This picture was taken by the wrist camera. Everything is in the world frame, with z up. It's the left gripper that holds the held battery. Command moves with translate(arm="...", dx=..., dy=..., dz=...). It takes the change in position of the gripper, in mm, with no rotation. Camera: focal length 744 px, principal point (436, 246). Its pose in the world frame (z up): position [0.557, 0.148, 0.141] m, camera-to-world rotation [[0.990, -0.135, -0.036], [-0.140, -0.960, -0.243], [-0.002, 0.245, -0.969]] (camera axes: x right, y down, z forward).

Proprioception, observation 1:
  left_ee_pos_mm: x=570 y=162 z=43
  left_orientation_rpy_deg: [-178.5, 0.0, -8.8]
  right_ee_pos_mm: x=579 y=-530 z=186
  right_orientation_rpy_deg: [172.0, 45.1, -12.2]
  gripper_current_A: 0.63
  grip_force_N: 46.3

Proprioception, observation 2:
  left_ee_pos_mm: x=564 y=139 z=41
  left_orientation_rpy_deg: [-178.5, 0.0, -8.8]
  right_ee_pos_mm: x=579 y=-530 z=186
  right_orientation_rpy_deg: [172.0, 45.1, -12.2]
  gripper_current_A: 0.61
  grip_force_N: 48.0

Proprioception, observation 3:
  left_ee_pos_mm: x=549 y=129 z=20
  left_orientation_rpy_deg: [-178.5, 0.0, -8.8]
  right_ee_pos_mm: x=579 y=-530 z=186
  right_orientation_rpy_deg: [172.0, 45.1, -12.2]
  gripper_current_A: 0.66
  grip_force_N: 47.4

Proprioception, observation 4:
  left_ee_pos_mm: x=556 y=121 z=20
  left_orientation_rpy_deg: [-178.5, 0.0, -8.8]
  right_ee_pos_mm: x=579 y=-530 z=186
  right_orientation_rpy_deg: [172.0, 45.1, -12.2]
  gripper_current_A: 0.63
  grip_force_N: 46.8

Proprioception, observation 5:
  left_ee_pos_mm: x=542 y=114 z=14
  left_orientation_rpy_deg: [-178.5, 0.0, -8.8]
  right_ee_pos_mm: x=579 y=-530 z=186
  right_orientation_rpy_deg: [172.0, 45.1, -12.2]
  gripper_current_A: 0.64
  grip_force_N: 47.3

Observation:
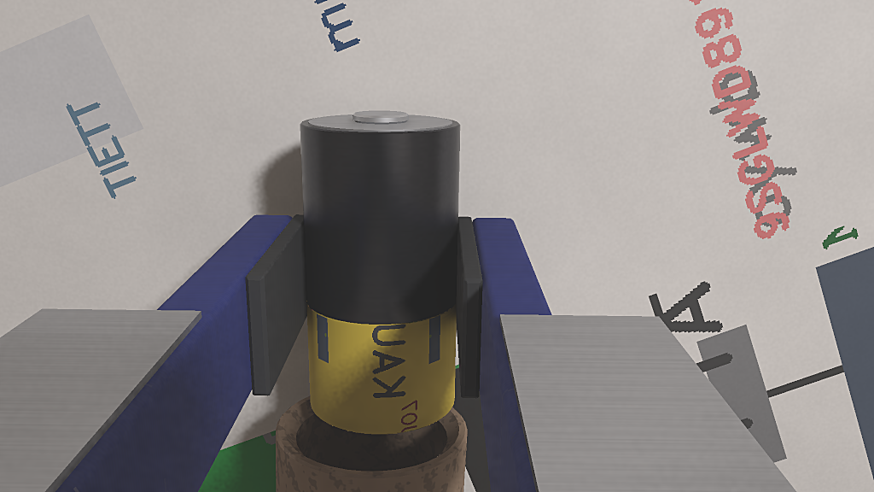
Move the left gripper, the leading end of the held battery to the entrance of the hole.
translate(arm="left", dx=-2, dy=-2, dz=4)
